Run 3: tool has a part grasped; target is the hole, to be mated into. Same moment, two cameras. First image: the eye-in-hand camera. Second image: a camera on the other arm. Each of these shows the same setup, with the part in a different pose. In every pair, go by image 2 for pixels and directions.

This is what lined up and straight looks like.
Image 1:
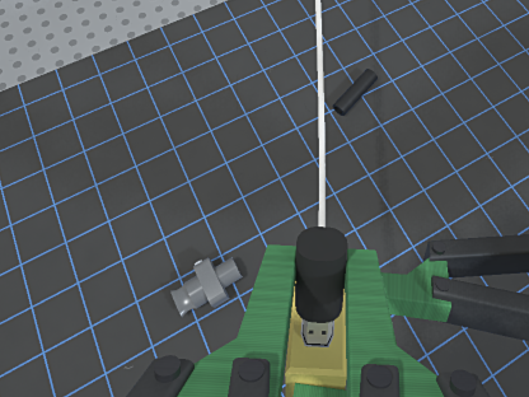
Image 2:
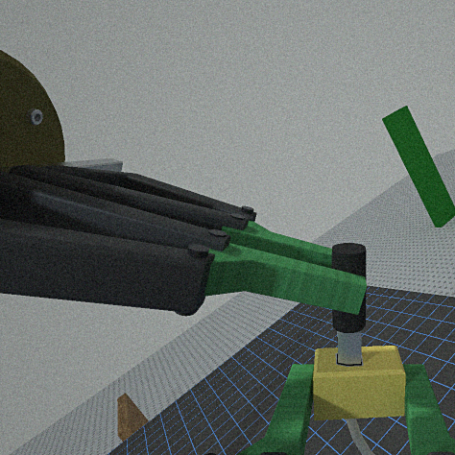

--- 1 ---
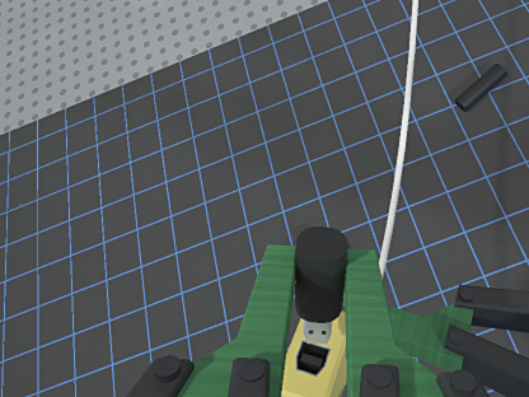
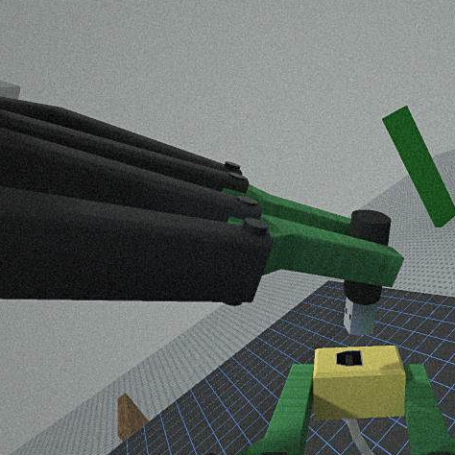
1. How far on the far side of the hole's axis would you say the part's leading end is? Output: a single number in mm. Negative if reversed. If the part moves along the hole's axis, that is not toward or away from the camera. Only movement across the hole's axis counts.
-2.4
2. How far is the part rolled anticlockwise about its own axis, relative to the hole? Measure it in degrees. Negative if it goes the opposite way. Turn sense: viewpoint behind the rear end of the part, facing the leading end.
18
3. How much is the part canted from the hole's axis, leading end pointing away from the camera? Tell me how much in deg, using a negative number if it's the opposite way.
7
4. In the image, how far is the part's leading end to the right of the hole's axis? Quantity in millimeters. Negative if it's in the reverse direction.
2.6
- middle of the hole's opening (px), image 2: (349, 358)
